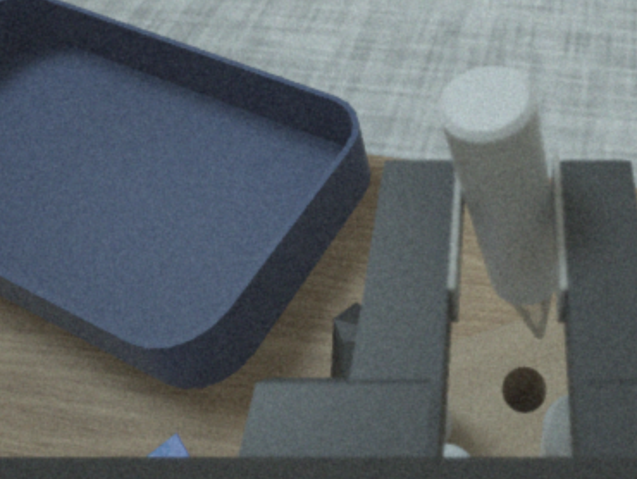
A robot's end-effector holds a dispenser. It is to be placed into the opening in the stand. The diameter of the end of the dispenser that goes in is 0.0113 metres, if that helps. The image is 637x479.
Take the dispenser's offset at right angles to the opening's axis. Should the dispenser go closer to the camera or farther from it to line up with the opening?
Farther
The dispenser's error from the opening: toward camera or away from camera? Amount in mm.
Toward camera, 4.4 mm.
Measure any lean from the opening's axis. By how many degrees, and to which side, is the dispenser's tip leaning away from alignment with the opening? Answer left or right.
7 degrees, right
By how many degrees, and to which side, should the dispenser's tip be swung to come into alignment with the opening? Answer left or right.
7 degrees, left
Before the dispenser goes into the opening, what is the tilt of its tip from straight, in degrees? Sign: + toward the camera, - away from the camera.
-2°
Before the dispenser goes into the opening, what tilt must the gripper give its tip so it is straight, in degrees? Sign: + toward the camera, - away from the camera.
+2°
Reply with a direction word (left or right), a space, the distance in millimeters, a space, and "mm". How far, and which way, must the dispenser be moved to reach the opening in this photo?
left 2.9 mm
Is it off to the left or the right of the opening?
right
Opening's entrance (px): [524, 389]
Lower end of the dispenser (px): [539, 333]
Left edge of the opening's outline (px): [501, 387]
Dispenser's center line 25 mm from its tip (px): [527, 278]
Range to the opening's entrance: 19.9 cm
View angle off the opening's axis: 20 degrees
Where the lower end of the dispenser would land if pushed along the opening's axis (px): [534, 408]
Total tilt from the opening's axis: 7 degrees
